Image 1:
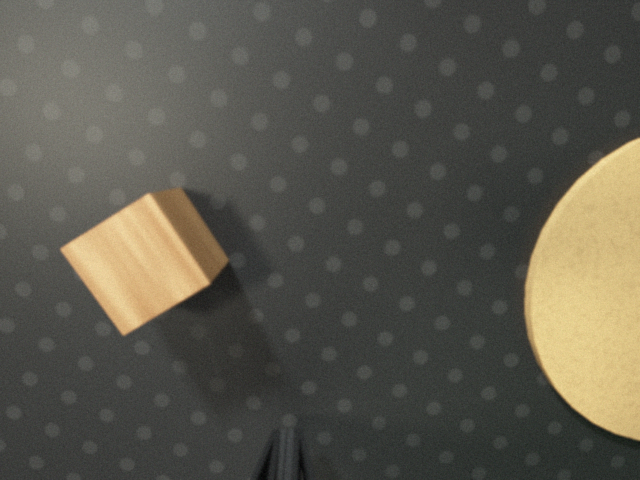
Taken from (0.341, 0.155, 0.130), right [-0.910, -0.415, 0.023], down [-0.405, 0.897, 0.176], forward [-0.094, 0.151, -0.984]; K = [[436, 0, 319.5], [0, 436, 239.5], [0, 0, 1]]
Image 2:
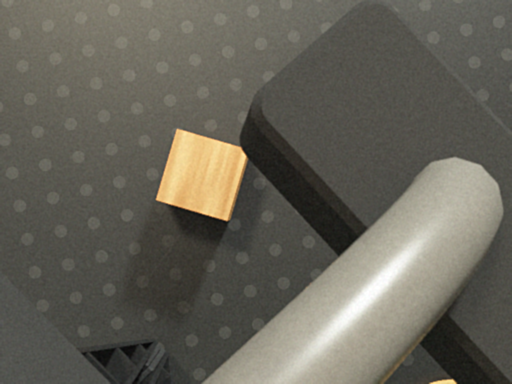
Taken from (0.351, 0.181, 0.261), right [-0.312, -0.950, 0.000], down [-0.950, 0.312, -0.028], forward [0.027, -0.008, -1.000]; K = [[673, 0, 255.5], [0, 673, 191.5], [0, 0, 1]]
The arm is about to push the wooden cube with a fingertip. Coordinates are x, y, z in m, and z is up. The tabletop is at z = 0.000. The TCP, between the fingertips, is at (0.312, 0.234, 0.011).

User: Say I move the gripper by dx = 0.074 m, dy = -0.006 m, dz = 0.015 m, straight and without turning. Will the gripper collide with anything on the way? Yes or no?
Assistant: No
